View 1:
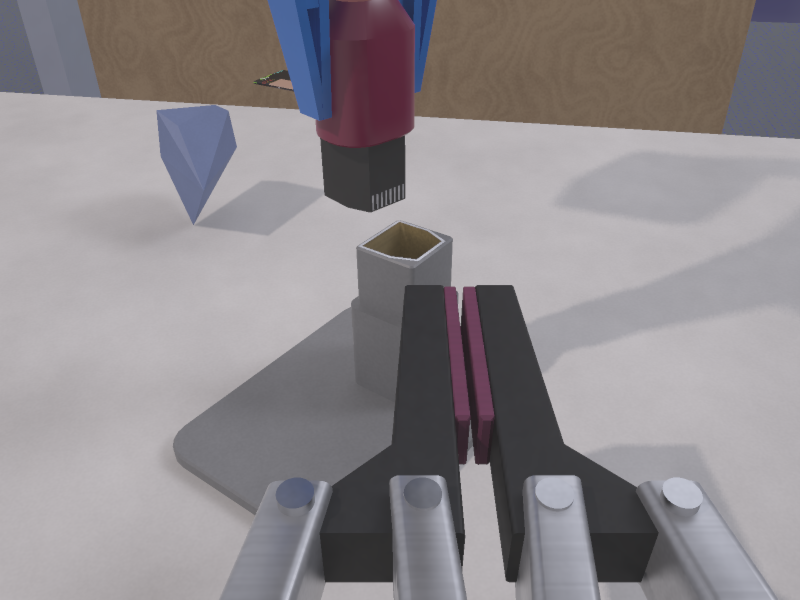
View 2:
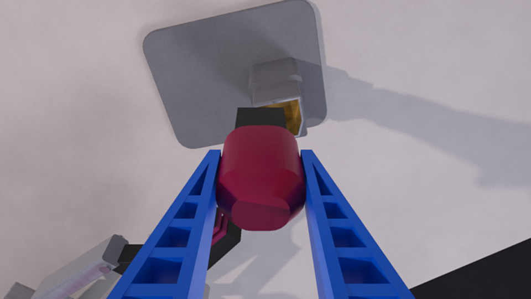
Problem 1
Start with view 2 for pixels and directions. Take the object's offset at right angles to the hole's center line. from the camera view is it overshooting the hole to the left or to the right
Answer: to the left

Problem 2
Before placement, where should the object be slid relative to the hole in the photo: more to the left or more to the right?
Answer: It should be slid more to the right.

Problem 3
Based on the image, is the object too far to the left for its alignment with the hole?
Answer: Yes

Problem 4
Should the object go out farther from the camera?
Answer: Yes

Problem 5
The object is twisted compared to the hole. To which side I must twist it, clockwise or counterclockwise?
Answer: Counterclockwise

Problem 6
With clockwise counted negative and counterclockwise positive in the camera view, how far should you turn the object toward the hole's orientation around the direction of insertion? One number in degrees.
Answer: +12°

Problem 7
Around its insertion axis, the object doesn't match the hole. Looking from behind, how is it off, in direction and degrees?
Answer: Clockwise by 12°
